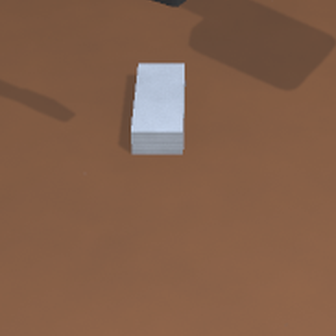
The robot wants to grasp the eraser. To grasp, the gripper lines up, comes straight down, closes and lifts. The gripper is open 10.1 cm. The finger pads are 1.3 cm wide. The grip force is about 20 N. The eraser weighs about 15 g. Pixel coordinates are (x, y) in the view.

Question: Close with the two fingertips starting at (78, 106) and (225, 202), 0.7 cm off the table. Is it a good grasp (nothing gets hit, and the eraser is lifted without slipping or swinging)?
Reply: No
